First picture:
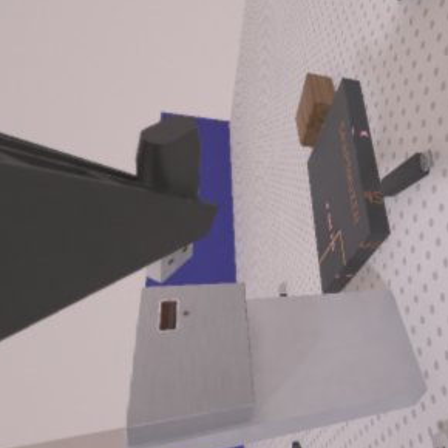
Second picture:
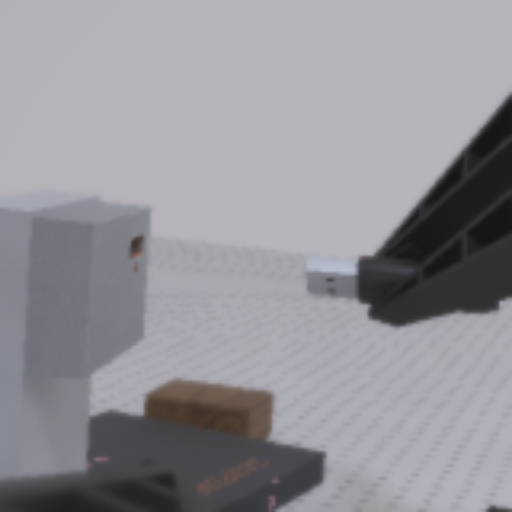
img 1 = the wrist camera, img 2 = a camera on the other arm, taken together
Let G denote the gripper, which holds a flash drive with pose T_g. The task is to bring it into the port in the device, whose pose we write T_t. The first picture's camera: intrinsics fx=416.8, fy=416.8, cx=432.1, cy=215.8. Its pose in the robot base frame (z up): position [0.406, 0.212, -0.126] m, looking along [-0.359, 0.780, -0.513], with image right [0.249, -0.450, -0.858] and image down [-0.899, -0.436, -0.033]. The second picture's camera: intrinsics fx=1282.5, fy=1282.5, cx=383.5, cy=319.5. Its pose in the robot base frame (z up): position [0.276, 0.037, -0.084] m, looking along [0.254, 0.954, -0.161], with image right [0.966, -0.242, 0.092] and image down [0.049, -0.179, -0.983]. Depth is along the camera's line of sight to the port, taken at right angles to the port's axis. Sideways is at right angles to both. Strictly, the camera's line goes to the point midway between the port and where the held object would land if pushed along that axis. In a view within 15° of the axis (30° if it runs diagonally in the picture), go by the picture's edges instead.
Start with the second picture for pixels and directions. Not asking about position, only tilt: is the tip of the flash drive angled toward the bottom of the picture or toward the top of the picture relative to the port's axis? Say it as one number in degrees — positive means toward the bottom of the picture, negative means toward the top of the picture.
0
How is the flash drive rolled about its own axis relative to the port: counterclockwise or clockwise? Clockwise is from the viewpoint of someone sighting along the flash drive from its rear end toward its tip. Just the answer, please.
clockwise
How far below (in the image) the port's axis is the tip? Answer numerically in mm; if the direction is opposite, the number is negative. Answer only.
3
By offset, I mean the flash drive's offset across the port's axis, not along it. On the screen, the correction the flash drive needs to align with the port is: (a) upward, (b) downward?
(a) upward
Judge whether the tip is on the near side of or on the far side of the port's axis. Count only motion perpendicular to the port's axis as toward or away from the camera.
near side
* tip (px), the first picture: (170, 265)
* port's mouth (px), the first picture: (168, 315)
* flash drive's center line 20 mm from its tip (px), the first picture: (170, 213)
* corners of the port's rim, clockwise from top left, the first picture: (161, 301), (177, 300), (176, 329), (158, 330)
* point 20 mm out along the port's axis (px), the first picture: (169, 279)
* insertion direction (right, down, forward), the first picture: [-0.37, 0.73, 0.58]
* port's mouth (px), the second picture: (136, 246)
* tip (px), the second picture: (307, 274)
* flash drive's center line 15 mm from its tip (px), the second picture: (371, 280)
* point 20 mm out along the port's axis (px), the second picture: (216, 254)
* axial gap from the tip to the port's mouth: 45 mm
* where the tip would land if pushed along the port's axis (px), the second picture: (120, 256)
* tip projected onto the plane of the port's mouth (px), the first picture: (168, 352)
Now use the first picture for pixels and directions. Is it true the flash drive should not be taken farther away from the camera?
No
